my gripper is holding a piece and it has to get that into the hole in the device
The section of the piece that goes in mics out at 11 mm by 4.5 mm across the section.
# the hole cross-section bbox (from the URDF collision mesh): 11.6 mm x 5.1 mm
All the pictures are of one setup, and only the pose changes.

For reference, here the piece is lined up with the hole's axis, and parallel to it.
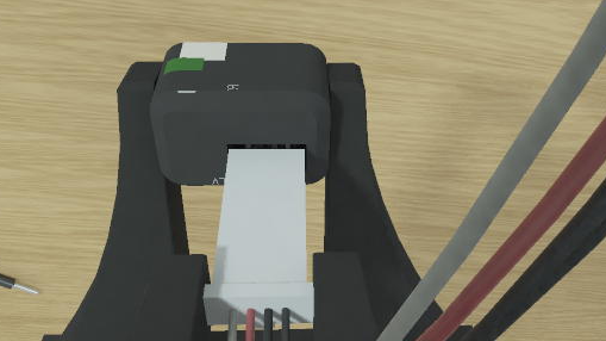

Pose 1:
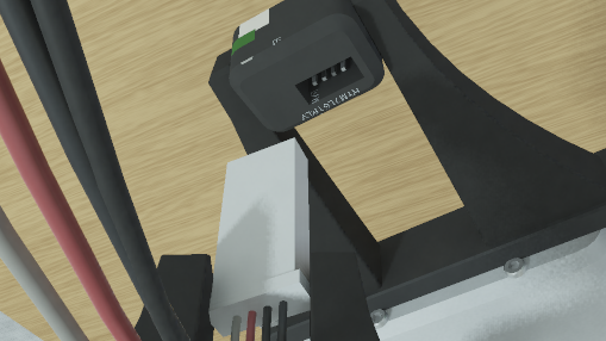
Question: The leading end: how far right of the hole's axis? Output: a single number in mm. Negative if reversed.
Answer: -10.5

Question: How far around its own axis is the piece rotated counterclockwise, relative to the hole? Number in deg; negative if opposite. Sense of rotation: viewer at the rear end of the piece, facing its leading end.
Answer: -7

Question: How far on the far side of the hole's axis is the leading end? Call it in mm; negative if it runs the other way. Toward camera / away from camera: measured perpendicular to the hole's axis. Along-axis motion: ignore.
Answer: -3.5

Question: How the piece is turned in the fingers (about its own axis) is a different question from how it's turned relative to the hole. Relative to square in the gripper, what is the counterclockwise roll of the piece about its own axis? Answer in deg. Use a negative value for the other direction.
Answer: 25

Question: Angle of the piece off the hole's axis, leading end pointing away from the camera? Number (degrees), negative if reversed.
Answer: 3

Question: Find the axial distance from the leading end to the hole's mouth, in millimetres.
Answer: 24.9 mm

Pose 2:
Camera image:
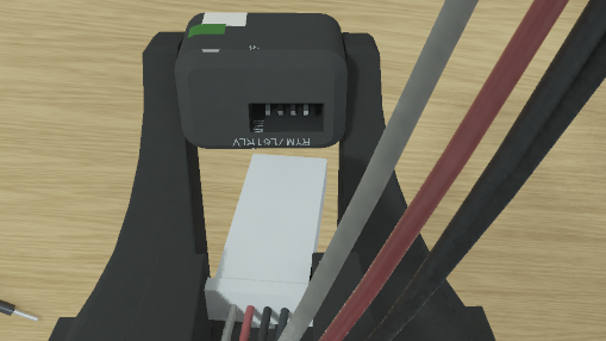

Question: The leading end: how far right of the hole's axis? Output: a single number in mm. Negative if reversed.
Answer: 0.6

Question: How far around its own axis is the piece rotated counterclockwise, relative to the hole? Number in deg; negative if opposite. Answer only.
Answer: 0

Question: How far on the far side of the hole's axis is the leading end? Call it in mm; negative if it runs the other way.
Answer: 4.2

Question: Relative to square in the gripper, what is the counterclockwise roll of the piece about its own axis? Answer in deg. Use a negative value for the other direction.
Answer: 0

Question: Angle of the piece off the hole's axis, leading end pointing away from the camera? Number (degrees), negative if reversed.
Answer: 0

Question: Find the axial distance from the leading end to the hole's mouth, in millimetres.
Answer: 7.3 mm

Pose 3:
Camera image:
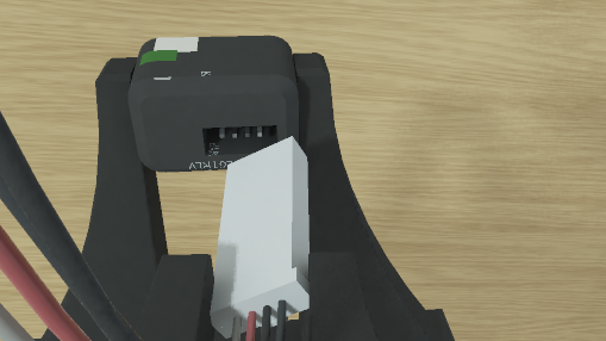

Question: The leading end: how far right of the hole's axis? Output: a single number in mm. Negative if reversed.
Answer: 3.9

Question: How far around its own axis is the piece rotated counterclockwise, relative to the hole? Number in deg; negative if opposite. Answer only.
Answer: 29

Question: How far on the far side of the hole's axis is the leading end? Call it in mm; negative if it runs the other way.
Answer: -1.6

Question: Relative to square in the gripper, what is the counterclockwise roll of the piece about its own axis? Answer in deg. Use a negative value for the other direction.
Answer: 29

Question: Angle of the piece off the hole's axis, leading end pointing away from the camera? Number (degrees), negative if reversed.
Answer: -3

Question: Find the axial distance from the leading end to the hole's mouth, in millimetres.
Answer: 7.8 mm

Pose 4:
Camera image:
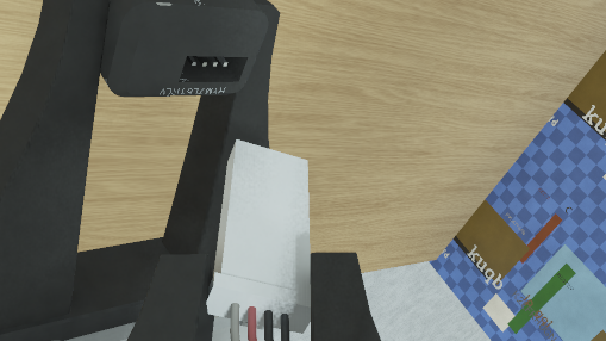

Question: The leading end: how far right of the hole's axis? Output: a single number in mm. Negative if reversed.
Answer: -1.6

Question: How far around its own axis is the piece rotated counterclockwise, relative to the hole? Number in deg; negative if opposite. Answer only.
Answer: 1

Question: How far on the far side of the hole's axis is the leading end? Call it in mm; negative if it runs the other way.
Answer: -1.3

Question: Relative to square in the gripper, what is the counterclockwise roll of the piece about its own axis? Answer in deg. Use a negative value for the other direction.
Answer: -21

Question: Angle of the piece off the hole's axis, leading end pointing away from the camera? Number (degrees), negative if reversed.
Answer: 24

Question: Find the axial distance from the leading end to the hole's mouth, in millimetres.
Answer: 22.0 mm

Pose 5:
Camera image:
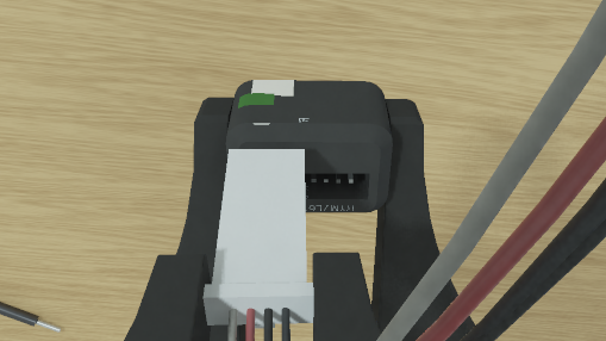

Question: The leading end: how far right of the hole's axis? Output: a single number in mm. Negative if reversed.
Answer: -10.1

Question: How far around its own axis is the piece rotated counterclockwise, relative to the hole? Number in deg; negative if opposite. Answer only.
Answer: 0

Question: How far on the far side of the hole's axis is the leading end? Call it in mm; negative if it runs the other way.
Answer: -6.7

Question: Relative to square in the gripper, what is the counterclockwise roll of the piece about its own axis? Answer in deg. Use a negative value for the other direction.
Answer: 0

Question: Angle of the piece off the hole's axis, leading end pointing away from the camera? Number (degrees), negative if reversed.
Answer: -4

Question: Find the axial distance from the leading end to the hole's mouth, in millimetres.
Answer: 2.9 mm

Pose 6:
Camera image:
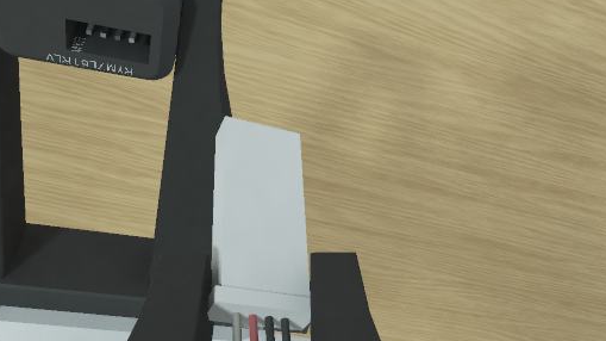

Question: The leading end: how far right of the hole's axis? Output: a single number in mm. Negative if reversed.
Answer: 22.6

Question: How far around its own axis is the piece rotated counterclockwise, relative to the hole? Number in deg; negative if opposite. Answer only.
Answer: -9

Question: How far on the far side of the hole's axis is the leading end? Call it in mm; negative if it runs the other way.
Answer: 1.4

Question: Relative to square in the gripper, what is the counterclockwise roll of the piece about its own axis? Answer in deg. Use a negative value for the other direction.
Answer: -23

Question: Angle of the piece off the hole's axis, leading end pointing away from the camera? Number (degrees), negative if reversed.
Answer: -8

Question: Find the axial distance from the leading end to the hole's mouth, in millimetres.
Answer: 12.0 mm

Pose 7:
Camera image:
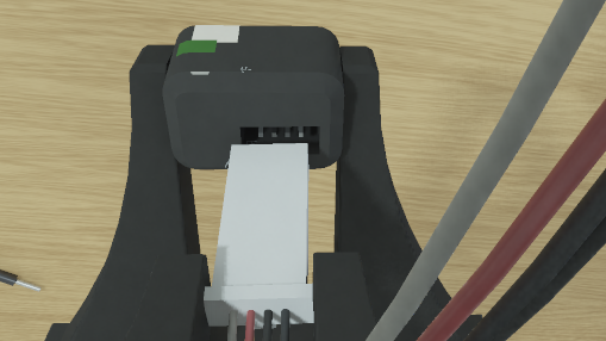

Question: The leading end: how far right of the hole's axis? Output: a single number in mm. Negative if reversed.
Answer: -1.4

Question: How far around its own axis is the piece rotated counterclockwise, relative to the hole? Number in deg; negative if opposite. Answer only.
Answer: 3

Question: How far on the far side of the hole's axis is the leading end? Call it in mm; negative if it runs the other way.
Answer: 1.5

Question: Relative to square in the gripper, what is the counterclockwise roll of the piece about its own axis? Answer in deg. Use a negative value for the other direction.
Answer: 3

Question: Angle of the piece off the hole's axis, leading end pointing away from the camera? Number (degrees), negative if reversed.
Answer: -3

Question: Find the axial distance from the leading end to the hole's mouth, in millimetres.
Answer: 1.5 mm
